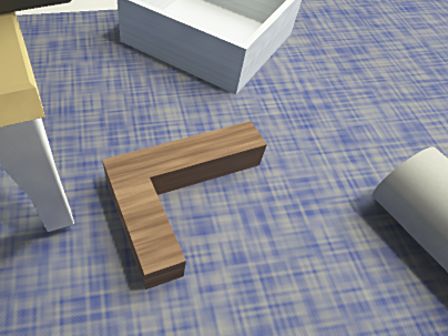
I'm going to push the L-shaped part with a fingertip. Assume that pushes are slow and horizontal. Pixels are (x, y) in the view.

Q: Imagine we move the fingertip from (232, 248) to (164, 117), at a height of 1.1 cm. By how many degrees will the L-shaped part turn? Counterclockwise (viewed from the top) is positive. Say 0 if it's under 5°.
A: 26
